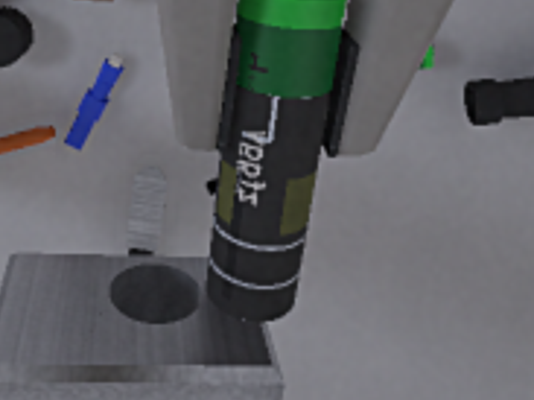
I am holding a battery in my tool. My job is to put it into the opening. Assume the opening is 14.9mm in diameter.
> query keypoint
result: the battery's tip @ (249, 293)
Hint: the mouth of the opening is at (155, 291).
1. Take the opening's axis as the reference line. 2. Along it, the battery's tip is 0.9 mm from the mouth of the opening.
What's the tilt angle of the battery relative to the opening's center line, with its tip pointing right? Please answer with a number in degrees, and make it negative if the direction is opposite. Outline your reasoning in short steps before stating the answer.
Tip at (249, 293)
30 mm back along its center line: (273, 121)
If it were straight, that would be at (273, 121)
The difference has a component of 0.0 px right
At about 7.01 px/mm, that's 0.0 / 7.01 = 0.0 mm
Its back end leans asin(0.0 / 30) = 0° that way
Answer: 0

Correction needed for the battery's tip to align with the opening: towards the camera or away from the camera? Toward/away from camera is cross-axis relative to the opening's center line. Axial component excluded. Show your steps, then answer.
Tip at (249, 293), opening at (155, 291)
Gap along the axis ≈ 0.9 mm
Pushed straight in, it lands at (249, 297)
Its miss has a component of 6.7 px away from the camera
Scale that way ≈ 4.0 px/mm
Offset = 6.7 / 4.0 = 1.7 mm
Answer: towards

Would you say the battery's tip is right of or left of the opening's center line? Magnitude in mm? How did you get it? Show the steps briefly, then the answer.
Tip at (249, 293), opening at (155, 291)
Gap along the axis ≈ 0.9 mm
Pushed straight in, it lands at (249, 297)
Its miss has a component of 93.9 px right
Scale that way ≈ 6.24 px/mm
Offset = 93.9 / 6.24 = 15.0 mm
Answer: 15.0 mm right
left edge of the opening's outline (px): (110, 285)
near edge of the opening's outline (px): (148, 323)
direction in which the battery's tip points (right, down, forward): [-0.07, 0.93, 0.35]
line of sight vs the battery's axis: 53°
